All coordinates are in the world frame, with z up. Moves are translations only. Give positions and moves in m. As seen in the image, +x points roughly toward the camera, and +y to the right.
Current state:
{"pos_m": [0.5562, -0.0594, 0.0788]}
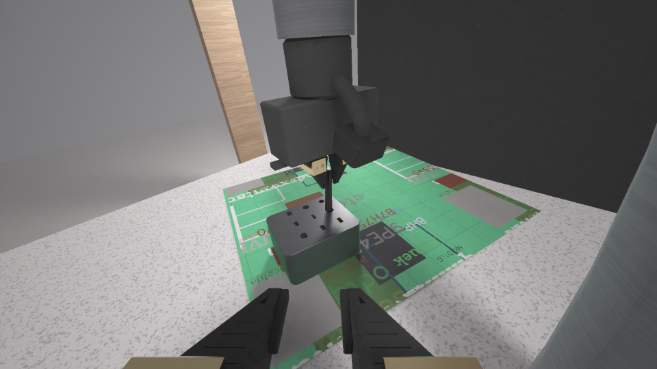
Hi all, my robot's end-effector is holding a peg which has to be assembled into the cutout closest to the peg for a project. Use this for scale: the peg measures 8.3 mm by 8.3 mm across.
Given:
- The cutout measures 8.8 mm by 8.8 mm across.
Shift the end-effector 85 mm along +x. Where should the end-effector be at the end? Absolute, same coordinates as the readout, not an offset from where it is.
[0.6412, -0.0594, 0.0788]
